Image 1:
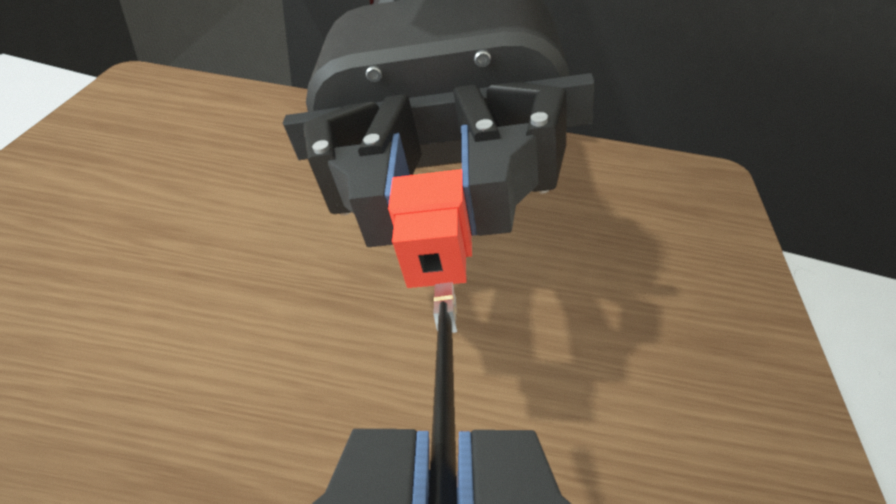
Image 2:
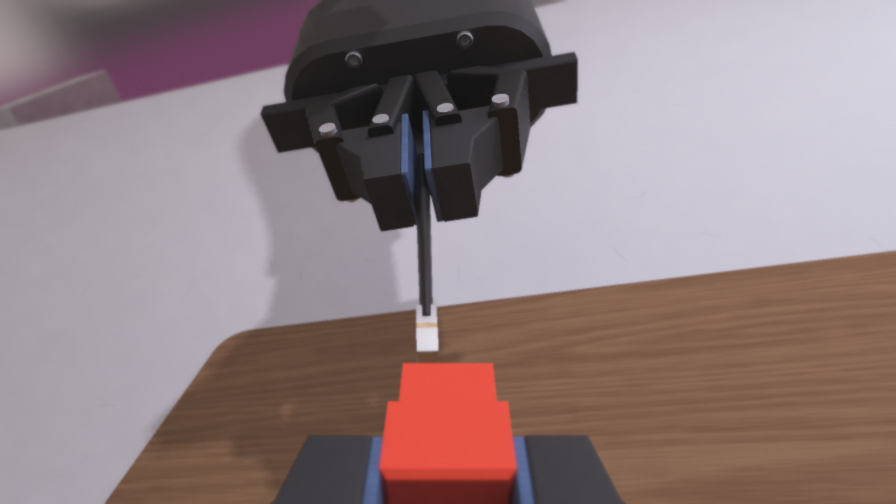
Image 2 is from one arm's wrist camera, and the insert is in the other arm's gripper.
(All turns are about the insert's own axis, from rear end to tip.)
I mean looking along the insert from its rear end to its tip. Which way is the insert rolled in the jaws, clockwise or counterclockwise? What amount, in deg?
counterclockwise, 10°
